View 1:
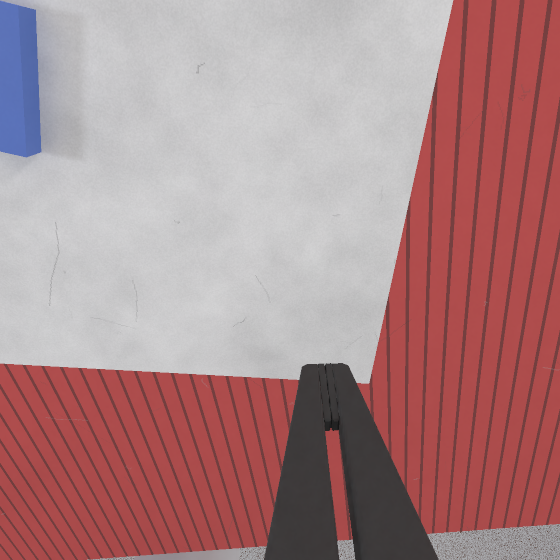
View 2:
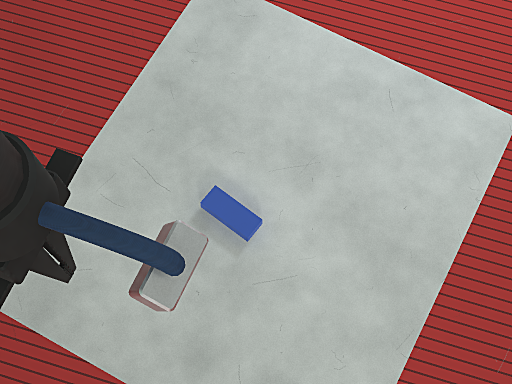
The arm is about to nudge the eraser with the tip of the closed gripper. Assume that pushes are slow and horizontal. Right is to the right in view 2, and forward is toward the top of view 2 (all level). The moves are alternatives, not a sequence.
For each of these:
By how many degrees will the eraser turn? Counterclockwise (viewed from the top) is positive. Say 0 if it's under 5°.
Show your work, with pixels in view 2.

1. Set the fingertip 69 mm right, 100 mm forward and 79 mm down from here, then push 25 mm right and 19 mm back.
Center of mass: (231, 213)
Path: (178, 188) to (206, 208)
Looking along the push, its line passes 10 mm right of the center of mass.
Pushing on the right turns it counterclockwise.
Answer: 6

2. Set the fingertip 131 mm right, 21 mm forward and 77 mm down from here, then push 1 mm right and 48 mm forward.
Center of mass: (231, 213)
Path: (249, 275) to (250, 220)
Looking along the push, its line passes 16 mm right of the center of mass.
Pushing on the right turns it counterclockwise.
Answer: 26

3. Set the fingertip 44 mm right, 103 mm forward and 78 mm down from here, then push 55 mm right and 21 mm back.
Center of mass: (231, 213)
Path: (149, 184) to (211, 206)
Looking along the push, its line passes 1 mm right of the center of mass.
That leaves almost no lever to turn it.
Answer: 0
